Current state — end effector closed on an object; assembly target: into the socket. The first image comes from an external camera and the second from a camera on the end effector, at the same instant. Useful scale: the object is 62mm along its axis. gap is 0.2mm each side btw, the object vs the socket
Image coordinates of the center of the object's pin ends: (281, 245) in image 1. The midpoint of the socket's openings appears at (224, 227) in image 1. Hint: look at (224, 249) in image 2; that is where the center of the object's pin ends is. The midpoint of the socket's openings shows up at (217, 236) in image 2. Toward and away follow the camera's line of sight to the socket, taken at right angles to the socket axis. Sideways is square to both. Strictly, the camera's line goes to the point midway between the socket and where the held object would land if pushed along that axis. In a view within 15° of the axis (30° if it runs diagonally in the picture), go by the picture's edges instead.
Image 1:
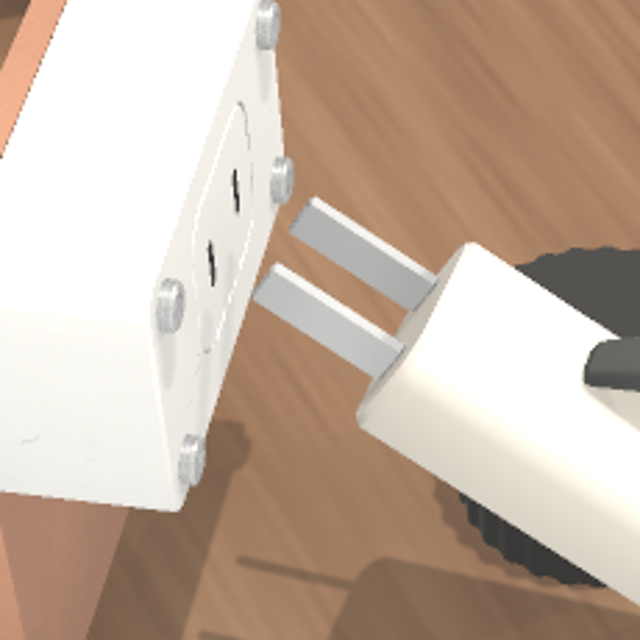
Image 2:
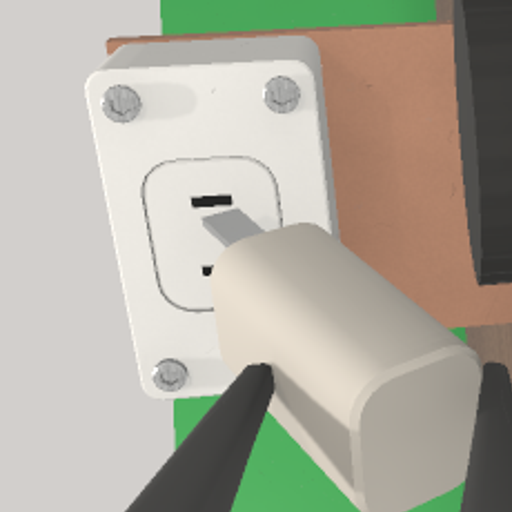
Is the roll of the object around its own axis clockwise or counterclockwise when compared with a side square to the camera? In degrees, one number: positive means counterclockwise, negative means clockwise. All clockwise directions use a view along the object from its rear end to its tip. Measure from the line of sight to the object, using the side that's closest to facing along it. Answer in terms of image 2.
-33

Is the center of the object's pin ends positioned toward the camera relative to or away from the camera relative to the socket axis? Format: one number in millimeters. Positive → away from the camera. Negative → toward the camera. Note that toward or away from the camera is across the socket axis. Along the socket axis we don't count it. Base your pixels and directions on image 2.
-0.8

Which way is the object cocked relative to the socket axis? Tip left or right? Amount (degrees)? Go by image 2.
30 deg left

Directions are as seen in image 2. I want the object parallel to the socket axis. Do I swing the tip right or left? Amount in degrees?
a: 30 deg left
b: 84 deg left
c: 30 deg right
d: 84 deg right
c
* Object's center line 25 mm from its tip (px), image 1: (453, 357)
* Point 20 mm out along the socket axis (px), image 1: (387, 245)
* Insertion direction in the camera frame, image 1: [-0.99, -0.12, 0.07]
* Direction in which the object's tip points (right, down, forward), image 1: [-0.82, -0.53, -0.22]
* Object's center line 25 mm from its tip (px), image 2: (293, 314)
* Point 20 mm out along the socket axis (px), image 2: (201, 279)
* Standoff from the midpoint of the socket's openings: 6.9 mm
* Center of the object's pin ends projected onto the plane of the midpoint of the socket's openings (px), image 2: (228, 235)
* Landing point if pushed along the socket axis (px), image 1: (225, 239)

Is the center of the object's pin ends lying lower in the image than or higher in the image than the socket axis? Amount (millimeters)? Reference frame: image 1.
1.4 mm lower

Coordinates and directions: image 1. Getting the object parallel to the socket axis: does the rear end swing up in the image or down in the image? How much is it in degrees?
27 deg up

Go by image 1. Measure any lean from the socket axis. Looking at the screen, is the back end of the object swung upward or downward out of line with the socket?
downward
